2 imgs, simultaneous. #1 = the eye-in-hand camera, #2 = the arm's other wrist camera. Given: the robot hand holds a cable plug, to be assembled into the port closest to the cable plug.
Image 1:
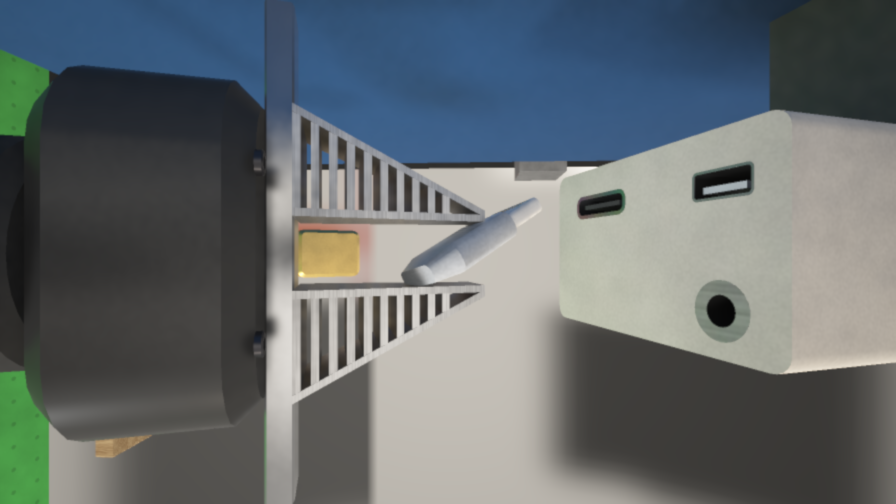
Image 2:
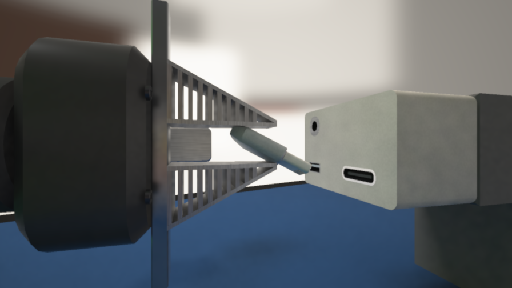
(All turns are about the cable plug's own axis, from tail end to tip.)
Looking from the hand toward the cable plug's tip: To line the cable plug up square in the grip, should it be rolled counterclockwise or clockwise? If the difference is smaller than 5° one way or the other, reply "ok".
Clockwise
